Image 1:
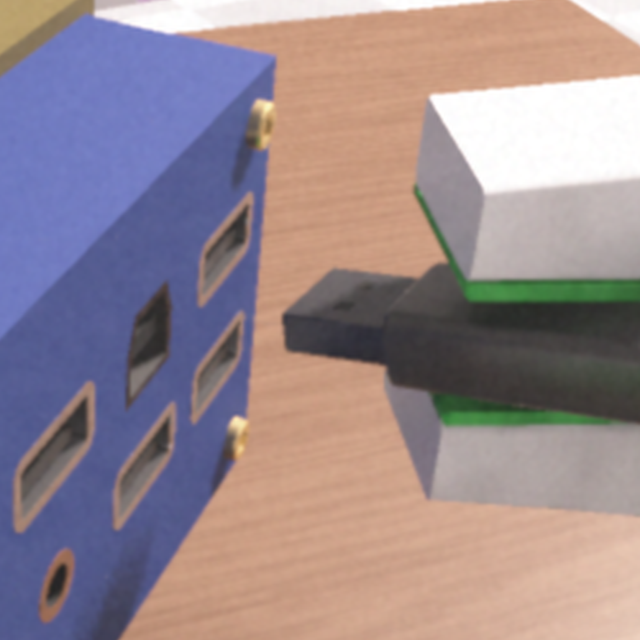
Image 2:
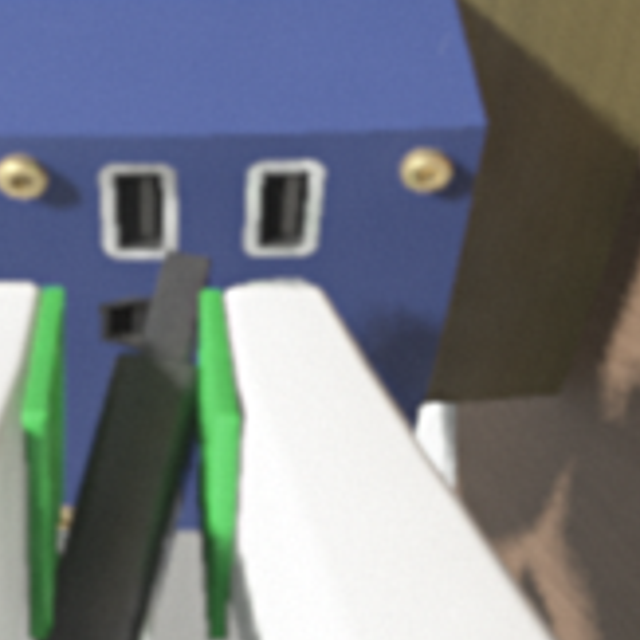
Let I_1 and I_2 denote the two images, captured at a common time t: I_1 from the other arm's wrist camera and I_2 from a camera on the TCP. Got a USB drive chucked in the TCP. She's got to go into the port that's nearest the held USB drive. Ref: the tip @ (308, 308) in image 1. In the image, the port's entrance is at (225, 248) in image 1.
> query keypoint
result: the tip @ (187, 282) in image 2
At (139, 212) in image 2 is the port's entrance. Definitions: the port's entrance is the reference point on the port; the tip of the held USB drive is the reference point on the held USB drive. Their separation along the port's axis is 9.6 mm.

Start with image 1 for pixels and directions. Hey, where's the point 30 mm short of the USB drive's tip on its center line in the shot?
(583, 345)
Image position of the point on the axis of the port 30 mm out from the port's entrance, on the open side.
(503, 318)
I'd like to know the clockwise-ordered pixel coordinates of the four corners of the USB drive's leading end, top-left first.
(279, 313), (332, 266), (335, 304), (284, 352)
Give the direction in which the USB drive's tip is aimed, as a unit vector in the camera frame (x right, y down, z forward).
[-0.87, -0.15, 0.47]
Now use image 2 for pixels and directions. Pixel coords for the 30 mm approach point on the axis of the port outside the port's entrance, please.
(135, 458)
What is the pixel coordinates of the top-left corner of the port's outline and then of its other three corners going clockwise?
(112, 172), (163, 171), (164, 250), (116, 250)
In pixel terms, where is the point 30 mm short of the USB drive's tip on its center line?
(116, 559)
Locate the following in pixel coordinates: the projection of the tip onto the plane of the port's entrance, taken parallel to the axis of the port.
(186, 210)
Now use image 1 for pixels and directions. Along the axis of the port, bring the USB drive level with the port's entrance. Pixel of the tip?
(224, 286)
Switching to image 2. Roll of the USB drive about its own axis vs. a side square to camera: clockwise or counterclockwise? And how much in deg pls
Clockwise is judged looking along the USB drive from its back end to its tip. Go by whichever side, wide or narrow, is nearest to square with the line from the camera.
Counterclockwise, 5.3°
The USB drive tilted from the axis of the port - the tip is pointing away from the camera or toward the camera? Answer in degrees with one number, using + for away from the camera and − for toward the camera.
-8.3
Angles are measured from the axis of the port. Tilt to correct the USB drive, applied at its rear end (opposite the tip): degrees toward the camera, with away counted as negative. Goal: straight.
8.3°
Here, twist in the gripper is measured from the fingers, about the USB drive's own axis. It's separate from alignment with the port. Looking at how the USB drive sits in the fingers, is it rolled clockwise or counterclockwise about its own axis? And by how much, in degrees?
Counterclockwise, 0.9°
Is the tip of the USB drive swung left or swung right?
It's swung right.
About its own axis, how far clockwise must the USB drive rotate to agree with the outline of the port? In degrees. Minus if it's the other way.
-2.0
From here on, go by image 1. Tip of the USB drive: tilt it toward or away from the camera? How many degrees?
Toward, 13.6°
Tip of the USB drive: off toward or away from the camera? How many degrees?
Away, 13.6°
